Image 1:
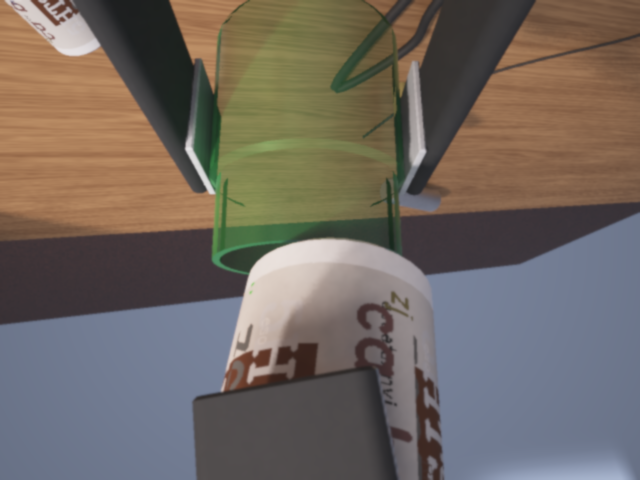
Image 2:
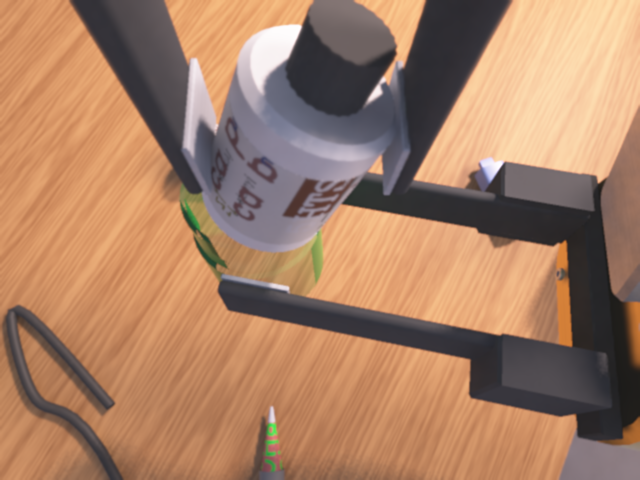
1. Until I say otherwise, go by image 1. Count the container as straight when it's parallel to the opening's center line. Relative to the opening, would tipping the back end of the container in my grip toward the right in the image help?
Yes
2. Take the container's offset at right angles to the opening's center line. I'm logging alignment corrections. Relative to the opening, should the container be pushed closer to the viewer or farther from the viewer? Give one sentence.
It should be pushed farther from the viewer.
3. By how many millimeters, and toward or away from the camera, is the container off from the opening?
7.8 mm toward the camera.
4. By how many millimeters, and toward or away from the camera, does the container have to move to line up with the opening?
7.8 mm away from the camera.
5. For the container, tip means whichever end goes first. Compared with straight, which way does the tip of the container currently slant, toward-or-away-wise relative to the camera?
Away from the camera
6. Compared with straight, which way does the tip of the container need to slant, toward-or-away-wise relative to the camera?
Toward the camera
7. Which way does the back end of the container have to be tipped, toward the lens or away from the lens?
Away from the lens
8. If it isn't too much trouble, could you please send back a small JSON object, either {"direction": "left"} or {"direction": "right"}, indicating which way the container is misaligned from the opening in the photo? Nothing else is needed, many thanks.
{"direction": "right"}
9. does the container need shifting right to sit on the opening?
no
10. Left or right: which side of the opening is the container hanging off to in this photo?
right
